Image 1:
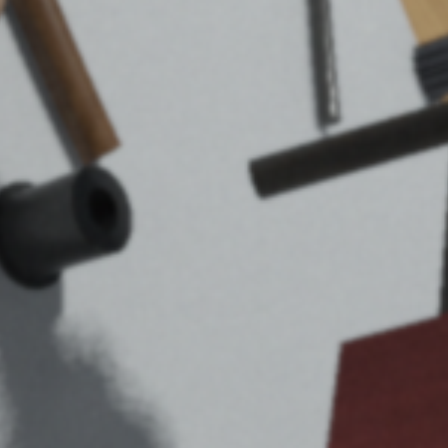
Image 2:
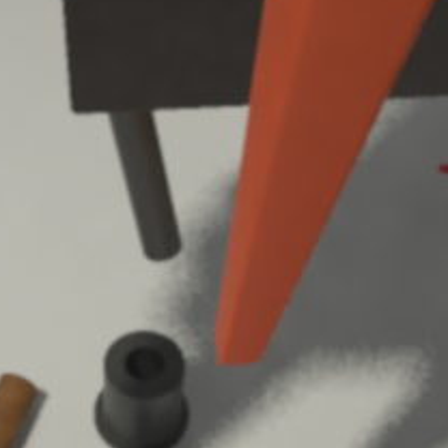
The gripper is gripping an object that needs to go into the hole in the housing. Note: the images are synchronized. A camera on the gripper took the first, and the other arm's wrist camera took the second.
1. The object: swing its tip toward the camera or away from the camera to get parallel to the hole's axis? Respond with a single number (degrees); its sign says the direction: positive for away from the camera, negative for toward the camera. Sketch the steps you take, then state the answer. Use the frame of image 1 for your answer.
If it were straight, the object would be seen about 58° from end-on
It's seen about 74° from end-on
Its back end leans 74 - 58 = 16° away from the camera, so its tip points toward the camera
Final answer: 16
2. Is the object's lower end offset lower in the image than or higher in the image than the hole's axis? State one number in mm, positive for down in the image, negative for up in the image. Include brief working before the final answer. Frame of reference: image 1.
Tip at (256, 179), hole at (104, 208)
Gap along the axis ≈ 31.4 mm
Pushed straight in, it lands at (110, 227)
Its miss has a component of 19.8 px down in the image
Scale that way ≈ 6.05 px/mm
Offset = 19.8 / 6.05 = 3.3 mm
Final answer: 3.3
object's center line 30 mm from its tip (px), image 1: (440, 124)
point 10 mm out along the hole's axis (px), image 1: (147, 194)
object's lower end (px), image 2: (162, 248)
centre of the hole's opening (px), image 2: (144, 363)
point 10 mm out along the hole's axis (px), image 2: (146, 333)
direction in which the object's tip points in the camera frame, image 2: [0.25, 0.61, 0.75]
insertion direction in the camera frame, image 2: [0.04, 0.47, 0.88]
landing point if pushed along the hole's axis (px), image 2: (154, 351)
